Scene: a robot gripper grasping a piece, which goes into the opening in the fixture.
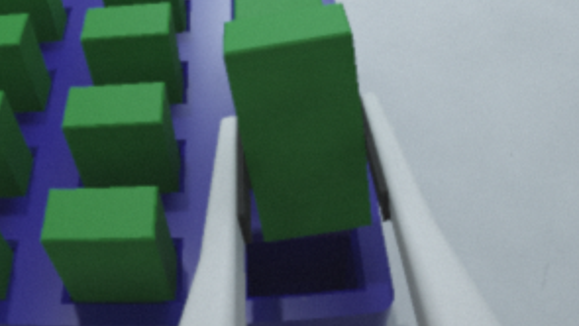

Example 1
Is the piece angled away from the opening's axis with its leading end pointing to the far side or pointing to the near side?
Near side
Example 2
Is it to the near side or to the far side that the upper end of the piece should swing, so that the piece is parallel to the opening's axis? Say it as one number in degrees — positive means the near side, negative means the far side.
13
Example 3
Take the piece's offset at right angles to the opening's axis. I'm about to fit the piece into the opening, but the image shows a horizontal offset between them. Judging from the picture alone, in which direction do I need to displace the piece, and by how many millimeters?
Left, 4 mm.
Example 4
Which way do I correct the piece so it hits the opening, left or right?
left
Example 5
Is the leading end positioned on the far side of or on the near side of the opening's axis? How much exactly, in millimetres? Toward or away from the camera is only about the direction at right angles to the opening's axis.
9 mm to the far side
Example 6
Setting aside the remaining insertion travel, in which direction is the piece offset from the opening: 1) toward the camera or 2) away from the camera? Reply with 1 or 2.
2
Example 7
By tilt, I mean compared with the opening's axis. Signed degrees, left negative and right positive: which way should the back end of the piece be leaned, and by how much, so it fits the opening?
+8°
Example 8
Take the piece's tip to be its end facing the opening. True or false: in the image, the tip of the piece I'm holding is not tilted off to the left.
True
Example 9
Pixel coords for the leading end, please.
[315, 215]
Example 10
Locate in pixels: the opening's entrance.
[300, 262]
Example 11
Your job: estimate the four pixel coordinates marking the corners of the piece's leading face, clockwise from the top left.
[265, 204], [361, 189], [369, 225], [267, 241]
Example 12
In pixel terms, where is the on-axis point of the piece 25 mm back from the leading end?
[304, 146]
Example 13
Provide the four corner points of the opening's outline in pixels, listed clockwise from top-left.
[245, 239], [350, 231], [358, 285], [247, 294]
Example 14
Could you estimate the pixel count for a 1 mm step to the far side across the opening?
3.0
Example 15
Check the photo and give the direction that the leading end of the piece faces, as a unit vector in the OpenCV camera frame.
[0.18, 0.88, 0.44]
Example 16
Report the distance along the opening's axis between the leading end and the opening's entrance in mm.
11 mm
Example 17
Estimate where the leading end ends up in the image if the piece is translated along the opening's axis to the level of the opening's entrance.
[315, 235]
